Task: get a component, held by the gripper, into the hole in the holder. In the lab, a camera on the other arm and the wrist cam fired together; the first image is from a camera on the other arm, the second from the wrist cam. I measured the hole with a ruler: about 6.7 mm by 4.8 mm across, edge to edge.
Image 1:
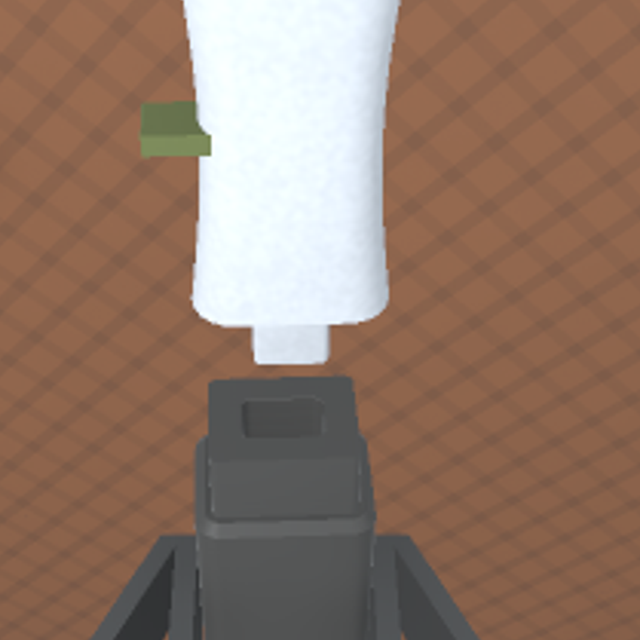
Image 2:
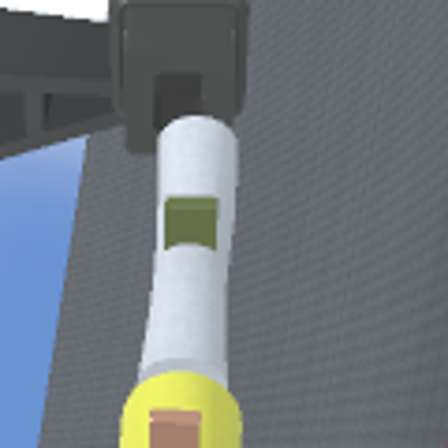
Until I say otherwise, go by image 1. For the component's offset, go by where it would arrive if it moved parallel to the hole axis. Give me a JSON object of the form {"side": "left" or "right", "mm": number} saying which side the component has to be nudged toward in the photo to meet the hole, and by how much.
{"side": "left", "mm": 0.6}
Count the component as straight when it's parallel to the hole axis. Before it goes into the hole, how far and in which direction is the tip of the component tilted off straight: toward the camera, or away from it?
3° away from the camera
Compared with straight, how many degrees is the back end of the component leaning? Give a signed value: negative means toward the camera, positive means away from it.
-3°
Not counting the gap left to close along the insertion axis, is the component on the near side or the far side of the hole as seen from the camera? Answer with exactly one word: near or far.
far
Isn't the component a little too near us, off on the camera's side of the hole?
No
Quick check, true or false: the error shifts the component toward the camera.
False
